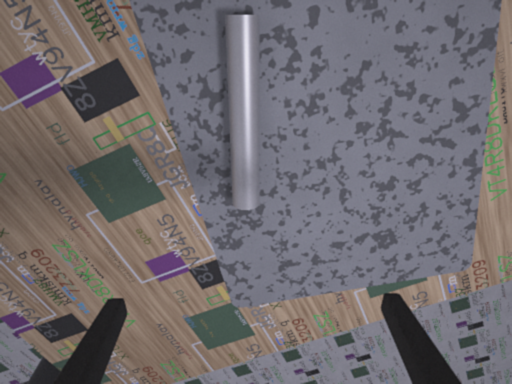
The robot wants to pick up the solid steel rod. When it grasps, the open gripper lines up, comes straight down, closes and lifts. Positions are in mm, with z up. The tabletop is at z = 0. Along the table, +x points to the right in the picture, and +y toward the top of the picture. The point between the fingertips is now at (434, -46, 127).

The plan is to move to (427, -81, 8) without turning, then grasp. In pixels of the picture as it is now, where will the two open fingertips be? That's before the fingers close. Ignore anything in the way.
(176, 215) and (309, 213)

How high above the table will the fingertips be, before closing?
8 mm

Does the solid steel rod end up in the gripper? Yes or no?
No

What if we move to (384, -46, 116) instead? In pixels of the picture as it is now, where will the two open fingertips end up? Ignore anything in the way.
(11, 286) and (251, 282)

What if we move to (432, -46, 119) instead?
(128, 289) and (371, 285)

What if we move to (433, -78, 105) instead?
(151, 318) and (353, 315)
